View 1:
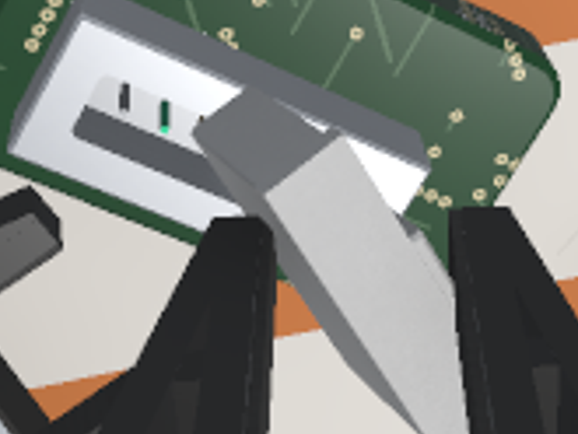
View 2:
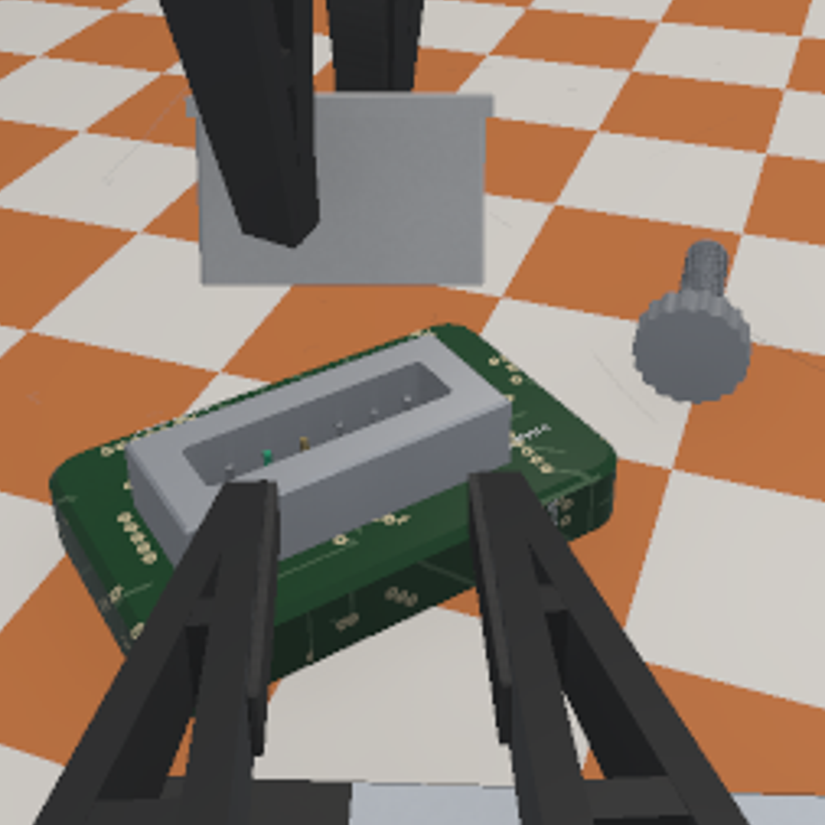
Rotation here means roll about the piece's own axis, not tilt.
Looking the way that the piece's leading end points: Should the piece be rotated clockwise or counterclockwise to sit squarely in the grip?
Clockwise

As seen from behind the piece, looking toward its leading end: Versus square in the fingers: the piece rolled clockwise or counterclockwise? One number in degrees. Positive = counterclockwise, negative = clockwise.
29

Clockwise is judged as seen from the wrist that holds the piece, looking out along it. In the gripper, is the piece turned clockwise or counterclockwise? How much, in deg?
Counterclockwise, 29°

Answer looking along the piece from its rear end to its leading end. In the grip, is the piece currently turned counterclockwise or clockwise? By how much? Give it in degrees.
Counterclockwise, 29°
